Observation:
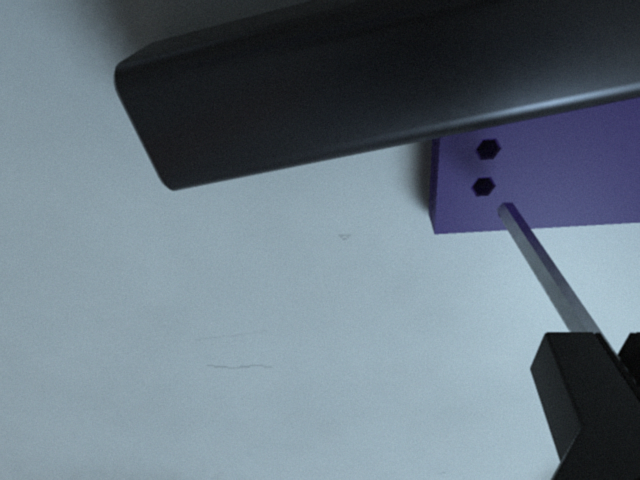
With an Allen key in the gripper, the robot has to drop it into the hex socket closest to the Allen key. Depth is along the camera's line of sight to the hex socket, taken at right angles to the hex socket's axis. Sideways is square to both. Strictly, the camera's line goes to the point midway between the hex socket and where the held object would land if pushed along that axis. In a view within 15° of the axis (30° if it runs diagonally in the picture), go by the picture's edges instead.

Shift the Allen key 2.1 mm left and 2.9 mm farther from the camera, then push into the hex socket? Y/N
No. That move goes the wrong way. Twist the Allen key 6° counterclockwise, as seen from its rear end. Shift the Allen key 2.1 mm left and 2.9 mm closer to the camera. Then guide it straight in.
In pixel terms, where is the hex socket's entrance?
(483, 186)
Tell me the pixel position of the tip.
(505, 208)
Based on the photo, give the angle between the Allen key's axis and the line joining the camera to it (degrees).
38°
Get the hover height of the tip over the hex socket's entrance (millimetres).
9.7 mm
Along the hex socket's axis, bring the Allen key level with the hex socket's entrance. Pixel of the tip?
(494, 190)
